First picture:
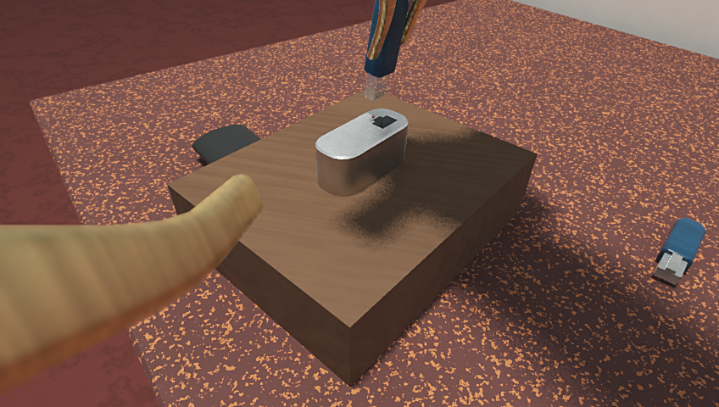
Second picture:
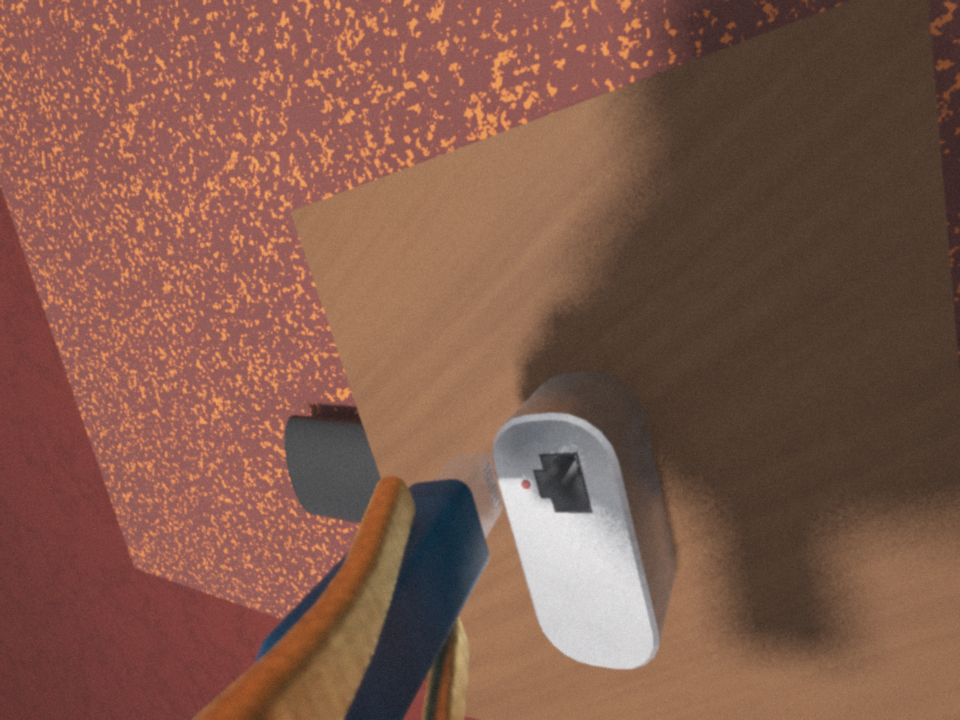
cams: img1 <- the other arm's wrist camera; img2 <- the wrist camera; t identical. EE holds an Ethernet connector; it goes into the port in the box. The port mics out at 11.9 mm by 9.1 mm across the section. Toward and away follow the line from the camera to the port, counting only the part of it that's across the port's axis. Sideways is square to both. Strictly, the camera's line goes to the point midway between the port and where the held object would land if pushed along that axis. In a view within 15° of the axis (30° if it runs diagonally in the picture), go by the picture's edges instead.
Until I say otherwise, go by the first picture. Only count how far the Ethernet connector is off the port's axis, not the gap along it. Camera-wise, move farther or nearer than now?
Nearer

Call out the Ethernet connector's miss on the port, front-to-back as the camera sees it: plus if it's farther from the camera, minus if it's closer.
+12.5 mm

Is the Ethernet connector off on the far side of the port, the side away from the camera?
Yes

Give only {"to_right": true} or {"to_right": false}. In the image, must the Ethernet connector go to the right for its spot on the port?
{"to_right": true}

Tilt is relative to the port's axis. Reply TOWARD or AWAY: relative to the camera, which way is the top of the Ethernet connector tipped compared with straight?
TOWARD

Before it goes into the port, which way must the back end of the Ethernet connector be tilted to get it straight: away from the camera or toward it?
The back end must be tilted 3.1° away from the camera.

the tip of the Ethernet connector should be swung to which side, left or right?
right

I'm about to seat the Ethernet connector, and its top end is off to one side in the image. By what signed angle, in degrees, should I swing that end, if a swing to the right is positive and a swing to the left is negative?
-7.6°
